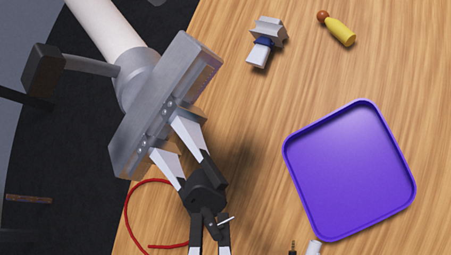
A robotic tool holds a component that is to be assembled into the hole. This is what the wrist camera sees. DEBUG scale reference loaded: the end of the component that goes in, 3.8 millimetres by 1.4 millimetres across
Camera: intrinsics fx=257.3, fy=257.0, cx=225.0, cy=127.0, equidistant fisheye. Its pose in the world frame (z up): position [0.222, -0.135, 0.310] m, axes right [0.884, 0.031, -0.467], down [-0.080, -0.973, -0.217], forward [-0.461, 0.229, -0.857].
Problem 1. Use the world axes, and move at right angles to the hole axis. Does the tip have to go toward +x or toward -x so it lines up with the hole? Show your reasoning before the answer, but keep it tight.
Move to the right ≈ -6.4 mm, along [0.83, -0.03, -0.55]
Move further from the camera ≈ -0.7 mm, along [-0.32, -0.84, -0.44]
x: -6.4 × 0.83 + -0.7 × -0.32 = -5.1 mm
Answer: -x

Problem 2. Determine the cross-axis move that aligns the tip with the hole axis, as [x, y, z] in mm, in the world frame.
[-5.2, 0.7, 3.8]

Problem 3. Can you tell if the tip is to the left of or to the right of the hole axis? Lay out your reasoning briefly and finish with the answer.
Tip at (203, 208), hole at (193, 200)
Gap along the axis ≈ 5.8 mm
Pushed straight in, it lands at (203, 202)
Its miss has a component of 10.3 px to the right
Scale that way ≈ 1.6 px/mm
Offset = 10.3 / 1.6 = 6.4 mm
Answer: right

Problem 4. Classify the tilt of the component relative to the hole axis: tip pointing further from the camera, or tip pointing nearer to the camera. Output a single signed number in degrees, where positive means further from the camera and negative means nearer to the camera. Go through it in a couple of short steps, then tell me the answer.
Tip at (203, 208)
30 mm back along its center line: (213, 230)
If it were straight, that would be at (202, 242)
The difference has a component of 11.0 px nearer to the camera
At about 1.38 px/mm, that's 11.0 / 1.38 = 8.0 mm
Its tail end leans asin(8.0 / 30) = 15° that way, so its tip points further from the camera
Answer: 15

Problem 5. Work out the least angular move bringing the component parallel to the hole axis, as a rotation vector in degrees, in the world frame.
[10, -9, -13]

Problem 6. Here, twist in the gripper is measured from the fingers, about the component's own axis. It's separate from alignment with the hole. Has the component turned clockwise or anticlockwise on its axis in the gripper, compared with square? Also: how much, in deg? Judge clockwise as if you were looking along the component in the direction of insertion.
Unclear from this view: probably between 7 deg anticlockwise and 56 deg anticlockwise. I'd look again from closer, or from another side.

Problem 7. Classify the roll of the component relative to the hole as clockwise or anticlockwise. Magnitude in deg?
Hard to tell from this view: somewhere between 41 deg clockwise and 8 deg anticlockwise. A closer look or another angle would help.

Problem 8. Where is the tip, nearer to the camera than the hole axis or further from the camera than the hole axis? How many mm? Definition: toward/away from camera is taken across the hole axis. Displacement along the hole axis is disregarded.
further, 0.7 mm

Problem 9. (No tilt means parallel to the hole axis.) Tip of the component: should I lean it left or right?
Right.
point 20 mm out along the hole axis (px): (191, 221)
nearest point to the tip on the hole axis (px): (192, 206)
